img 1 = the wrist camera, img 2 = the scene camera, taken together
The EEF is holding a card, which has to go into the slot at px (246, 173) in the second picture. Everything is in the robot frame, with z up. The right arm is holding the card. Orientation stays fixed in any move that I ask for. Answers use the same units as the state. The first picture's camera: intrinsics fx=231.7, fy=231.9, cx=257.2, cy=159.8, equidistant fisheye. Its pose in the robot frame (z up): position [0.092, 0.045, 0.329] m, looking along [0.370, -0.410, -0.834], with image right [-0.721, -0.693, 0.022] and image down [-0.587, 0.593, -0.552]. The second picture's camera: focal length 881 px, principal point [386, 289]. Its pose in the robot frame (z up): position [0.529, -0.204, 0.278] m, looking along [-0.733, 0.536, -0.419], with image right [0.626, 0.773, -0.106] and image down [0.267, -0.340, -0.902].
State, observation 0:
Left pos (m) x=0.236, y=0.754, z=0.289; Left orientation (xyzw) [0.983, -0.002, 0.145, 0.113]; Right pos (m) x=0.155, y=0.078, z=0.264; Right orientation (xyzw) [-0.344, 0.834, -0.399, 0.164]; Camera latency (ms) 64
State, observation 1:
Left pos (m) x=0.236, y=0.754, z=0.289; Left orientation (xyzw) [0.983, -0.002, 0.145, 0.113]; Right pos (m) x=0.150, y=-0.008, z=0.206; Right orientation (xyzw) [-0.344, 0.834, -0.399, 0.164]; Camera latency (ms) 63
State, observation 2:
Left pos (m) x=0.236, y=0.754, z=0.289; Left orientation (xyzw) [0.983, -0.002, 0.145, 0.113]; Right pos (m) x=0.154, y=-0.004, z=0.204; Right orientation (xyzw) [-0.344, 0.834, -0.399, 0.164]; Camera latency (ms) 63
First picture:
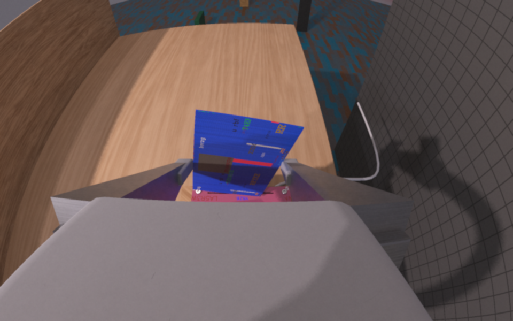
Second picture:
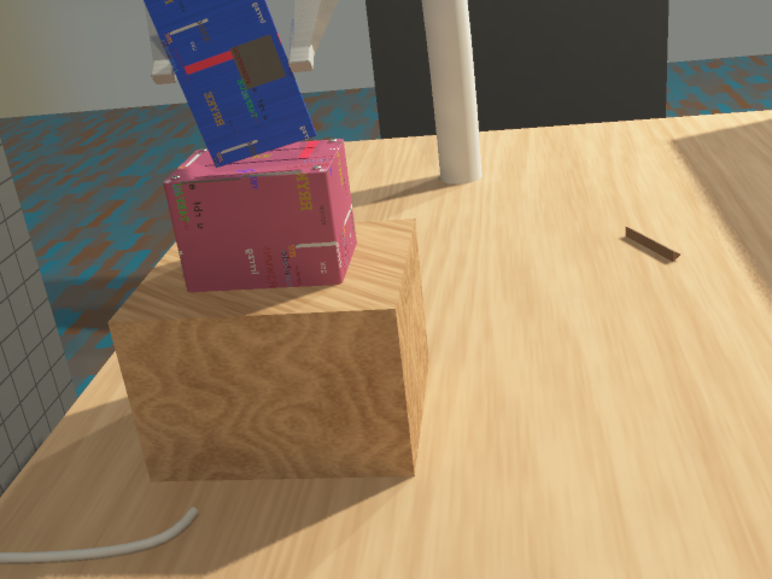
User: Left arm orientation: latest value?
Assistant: [0.983, -0.002, 0.145, 0.113]

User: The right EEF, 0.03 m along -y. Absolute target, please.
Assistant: x=0.154, y=-0.034, z=0.204
